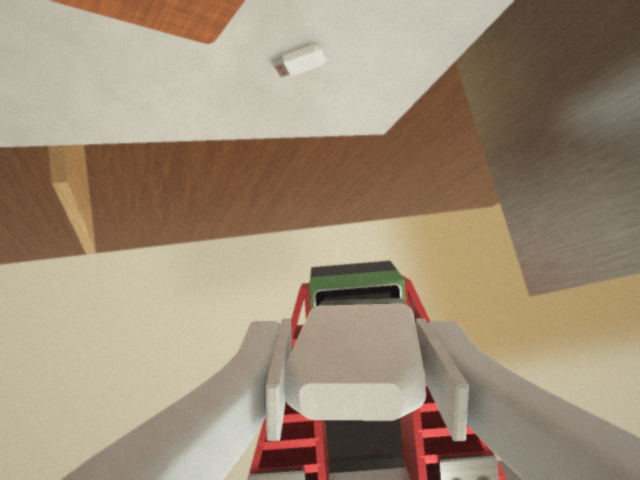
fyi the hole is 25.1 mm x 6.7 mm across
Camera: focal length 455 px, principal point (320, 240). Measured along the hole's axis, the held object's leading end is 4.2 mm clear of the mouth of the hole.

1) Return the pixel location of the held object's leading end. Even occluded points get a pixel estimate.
(362, 309)
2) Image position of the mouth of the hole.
(357, 299)
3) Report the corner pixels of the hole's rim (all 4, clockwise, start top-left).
(314, 291), (399, 284), (400, 306), (316, 313)
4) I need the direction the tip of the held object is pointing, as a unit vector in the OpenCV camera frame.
[0.14, -0.19, 0.97]
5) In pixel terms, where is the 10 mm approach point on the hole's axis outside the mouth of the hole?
(360, 309)
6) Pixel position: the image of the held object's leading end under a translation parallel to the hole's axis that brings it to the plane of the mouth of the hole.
(361, 305)
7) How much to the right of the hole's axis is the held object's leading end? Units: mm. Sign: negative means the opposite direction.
0.5
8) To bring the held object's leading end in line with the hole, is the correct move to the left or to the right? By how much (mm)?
left, 0.5 mm
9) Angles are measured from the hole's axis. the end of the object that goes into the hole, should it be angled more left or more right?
left
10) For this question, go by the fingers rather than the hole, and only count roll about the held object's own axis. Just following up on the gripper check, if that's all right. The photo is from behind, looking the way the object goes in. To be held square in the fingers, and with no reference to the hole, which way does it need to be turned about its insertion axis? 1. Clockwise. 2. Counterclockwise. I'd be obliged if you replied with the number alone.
1
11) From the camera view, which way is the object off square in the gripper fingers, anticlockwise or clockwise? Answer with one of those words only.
anticlockwise
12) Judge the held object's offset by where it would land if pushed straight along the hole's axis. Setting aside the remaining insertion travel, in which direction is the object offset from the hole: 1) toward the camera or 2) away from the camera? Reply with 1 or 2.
2
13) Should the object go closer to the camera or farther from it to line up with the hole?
Closer
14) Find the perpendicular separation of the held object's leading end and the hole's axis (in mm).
2.1 mm
